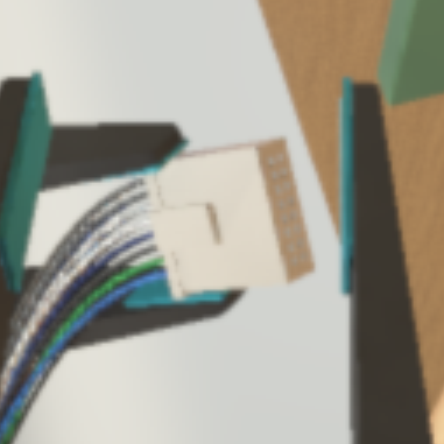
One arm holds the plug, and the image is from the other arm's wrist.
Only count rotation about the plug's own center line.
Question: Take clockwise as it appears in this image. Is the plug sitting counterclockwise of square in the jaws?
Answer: no
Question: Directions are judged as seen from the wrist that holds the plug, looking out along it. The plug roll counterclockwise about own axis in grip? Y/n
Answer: yes
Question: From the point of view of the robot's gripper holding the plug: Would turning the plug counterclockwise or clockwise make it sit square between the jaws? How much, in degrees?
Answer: clockwise, 18 deg
